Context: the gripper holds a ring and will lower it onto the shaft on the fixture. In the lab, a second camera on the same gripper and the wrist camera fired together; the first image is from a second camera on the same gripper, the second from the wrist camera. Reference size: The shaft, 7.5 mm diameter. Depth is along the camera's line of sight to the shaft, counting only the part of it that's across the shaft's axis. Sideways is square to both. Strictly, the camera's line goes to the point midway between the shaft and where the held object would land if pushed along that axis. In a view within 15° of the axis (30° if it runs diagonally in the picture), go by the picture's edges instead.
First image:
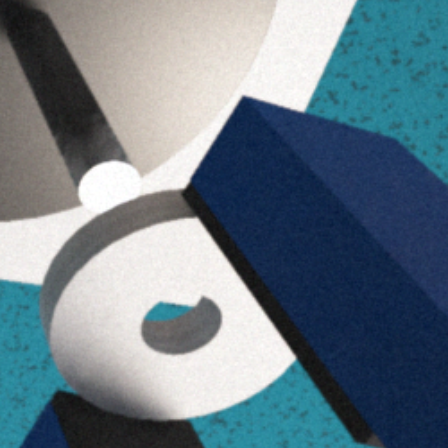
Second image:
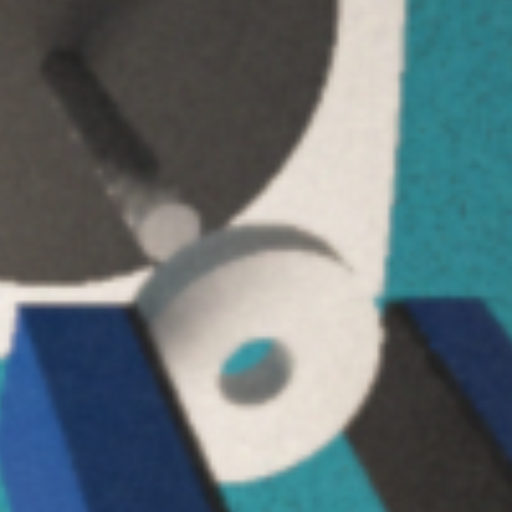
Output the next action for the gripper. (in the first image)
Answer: It's lined up and straight, so slide it straight on.
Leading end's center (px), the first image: (164, 291)
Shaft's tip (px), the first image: (109, 187)
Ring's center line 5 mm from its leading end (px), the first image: (178, 318)
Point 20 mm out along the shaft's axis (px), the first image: (154, 277)
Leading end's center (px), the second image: (237, 339)
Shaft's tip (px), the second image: (170, 232)
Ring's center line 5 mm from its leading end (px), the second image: (253, 366)
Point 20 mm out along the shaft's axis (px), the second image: (228, 323)
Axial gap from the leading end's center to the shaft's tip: 22.6 mm
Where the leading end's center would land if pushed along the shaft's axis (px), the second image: (170, 234)
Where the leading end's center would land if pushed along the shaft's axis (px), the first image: (111, 187)
